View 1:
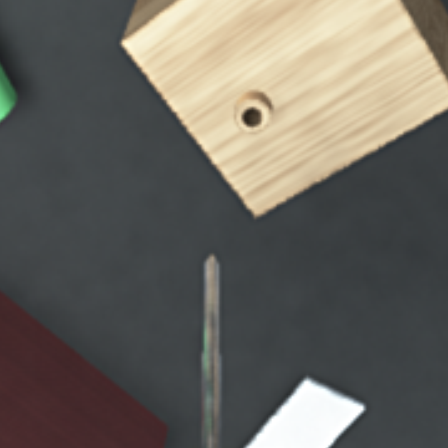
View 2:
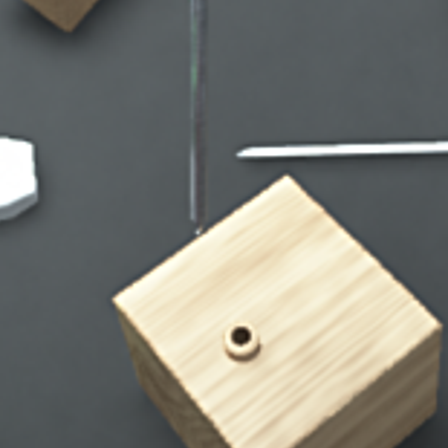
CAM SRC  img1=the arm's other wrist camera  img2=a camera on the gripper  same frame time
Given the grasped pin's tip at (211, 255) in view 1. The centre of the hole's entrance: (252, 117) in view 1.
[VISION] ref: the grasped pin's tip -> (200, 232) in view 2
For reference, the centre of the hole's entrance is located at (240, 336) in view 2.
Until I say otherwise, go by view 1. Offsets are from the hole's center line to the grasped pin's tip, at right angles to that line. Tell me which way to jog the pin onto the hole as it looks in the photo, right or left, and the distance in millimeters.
Right, 2.6 millimeters
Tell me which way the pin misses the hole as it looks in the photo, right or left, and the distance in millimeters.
Left, 2.6 millimeters
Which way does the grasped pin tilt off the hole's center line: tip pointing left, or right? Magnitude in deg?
left, 4.8°
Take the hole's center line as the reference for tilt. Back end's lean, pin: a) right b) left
a
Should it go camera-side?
Yes.
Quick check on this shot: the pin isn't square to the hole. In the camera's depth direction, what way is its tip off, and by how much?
Away from the camera, 9.2°
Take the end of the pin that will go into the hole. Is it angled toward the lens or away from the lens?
Away from the lens
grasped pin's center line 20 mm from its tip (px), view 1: (211, 324)
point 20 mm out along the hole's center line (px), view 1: (242, 181)
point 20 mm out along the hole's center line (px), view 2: (230, 272)
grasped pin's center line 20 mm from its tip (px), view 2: (199, 130)
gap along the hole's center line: 35.8 mm
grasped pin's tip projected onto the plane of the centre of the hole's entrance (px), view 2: (223, 353)
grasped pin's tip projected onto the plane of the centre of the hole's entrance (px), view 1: (233, 132)
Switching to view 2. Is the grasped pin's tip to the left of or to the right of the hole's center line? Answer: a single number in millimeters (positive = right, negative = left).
-3.4
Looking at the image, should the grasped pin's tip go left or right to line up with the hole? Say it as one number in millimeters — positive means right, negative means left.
3.4
